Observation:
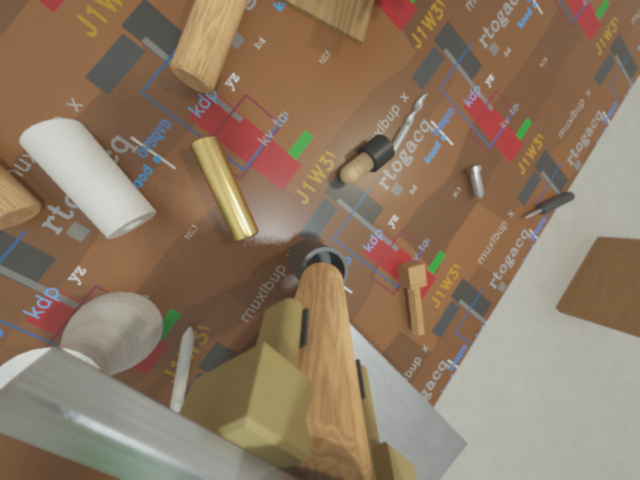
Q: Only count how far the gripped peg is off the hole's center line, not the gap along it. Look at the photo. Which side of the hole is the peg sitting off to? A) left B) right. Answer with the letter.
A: A
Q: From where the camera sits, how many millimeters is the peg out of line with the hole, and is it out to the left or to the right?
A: 4.4 mm, to the left
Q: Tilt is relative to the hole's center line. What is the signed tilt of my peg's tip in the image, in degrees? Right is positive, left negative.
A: 18°
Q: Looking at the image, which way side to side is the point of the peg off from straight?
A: Right
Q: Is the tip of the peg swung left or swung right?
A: It's swung right.
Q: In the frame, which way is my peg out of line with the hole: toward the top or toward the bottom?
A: bottom
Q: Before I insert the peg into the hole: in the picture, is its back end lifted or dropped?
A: Dropped
